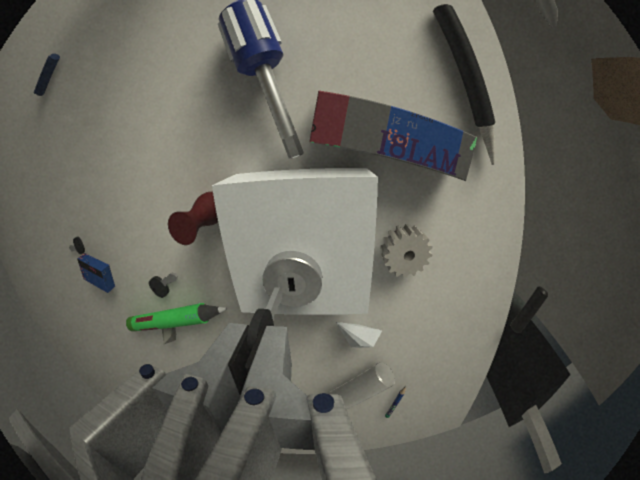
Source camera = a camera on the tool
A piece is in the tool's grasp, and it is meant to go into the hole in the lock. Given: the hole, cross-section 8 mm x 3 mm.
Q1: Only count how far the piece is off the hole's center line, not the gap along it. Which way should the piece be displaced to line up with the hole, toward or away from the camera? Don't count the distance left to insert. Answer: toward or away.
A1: toward
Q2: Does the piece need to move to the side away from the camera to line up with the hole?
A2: No
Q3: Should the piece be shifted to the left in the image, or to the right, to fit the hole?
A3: It should be shifted to the right.
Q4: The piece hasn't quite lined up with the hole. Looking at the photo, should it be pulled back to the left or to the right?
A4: It should be pulled back to the right.
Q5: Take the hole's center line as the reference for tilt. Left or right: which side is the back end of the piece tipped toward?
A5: Left
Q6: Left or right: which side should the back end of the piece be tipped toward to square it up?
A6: Right
